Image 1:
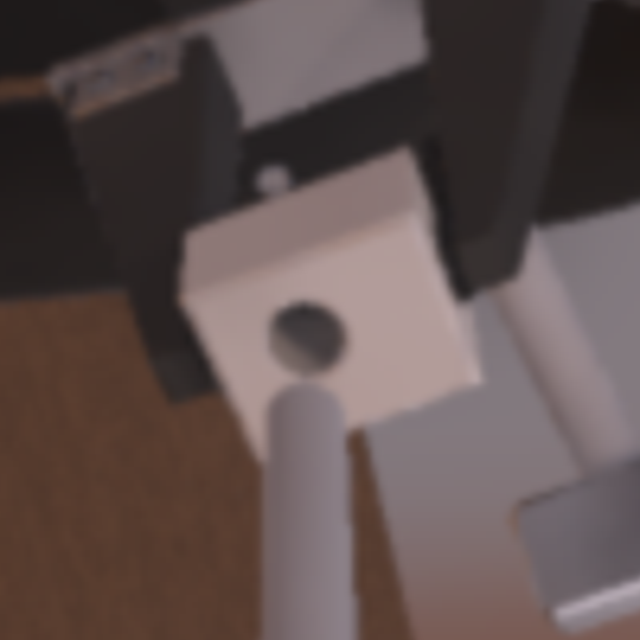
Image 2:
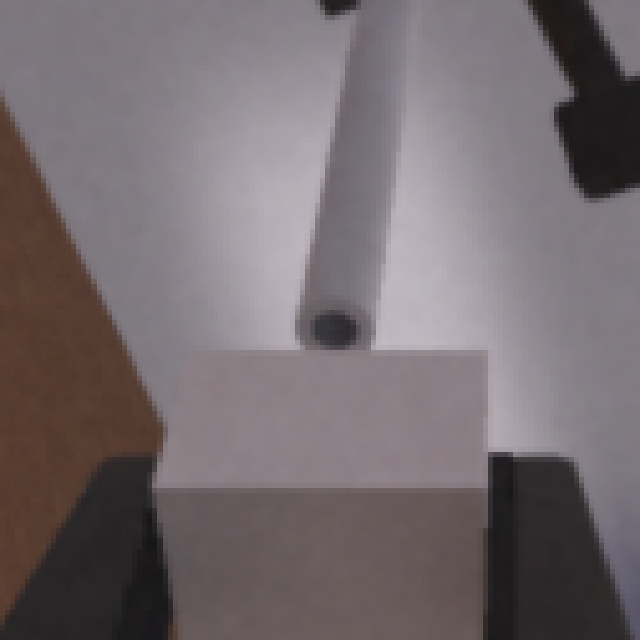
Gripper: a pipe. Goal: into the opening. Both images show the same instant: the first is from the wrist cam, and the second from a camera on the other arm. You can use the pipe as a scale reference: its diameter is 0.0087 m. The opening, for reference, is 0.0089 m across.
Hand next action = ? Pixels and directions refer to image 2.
It's lined up and straight, so guide it straight in.
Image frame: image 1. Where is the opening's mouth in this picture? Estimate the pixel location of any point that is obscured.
(306, 342)
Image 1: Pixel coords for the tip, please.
(305, 420)
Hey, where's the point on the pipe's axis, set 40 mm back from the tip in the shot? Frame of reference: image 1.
(307, 599)
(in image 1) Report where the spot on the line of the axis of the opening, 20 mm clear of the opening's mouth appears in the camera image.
(305, 417)
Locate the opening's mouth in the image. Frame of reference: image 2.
(318, 448)
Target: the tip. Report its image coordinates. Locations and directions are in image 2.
(334, 330)
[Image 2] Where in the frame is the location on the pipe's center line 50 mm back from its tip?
(371, 114)
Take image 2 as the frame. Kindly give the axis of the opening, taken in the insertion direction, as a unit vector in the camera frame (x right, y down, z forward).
[0.00, 0.64, -0.77]
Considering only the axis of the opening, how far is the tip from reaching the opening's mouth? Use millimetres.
20.7 mm
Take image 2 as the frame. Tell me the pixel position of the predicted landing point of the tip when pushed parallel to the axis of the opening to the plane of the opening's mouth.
(317, 448)
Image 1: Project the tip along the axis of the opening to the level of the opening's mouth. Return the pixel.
(305, 342)
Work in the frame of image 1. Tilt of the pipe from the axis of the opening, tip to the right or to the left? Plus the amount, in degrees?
0 degrees
